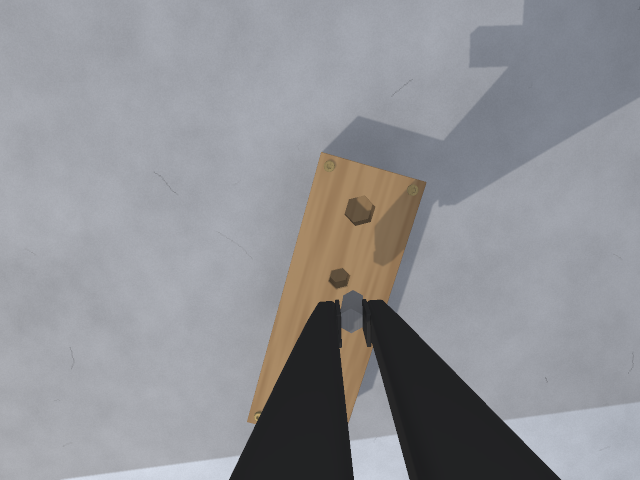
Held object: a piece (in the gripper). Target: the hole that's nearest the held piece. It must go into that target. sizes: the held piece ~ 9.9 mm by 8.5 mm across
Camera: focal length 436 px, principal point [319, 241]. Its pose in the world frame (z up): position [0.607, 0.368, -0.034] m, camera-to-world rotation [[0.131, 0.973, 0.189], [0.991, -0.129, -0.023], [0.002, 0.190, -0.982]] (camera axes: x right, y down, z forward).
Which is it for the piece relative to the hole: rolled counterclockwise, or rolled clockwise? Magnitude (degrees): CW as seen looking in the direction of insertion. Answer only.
counterclockwise, 17°
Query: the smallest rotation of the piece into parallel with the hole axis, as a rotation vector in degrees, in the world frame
[-6, 2, 0]
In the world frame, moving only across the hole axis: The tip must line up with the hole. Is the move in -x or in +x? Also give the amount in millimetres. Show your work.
Move right ≈ -4.1 mm, along [-0.07, 1.00, 0.00]
Move away from the camera ≈ -3.1 mm, along [1.00, 0.07, 0.00]
x: -4.1 × -0.07 + -3.1 × 1.0 = -2.8 mm
Final answer: -x, 2.8 mm
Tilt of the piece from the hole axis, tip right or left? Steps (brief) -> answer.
Tip at [353, 300]
20 mm back along its center line: [351, 315]
If it were straight, that would be at [357, 317]
The difference has a component of 5.1 px left
At about 2.55 px/mm, that's 5.1 / 2.55 = 2.0 mm
Its back end leans asin(2.0 / 20) = 6° that way, so its tip points right
Final answer: right
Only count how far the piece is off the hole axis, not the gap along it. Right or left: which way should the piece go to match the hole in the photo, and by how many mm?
Left, 4.1 mm
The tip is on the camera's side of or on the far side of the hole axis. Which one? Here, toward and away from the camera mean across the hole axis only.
far side
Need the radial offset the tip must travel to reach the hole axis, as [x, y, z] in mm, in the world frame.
[-2.8, -4.4, 0.0]
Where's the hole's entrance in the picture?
[339, 278]
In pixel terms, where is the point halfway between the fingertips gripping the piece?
[350, 314]
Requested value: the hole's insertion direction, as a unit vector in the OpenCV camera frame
[0.00, -0.19, 0.98]
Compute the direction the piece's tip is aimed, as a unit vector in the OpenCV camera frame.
[0.11, -0.16, 0.98]
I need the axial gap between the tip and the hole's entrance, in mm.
27.8 mm
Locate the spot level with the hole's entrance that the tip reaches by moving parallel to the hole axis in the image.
[348, 282]
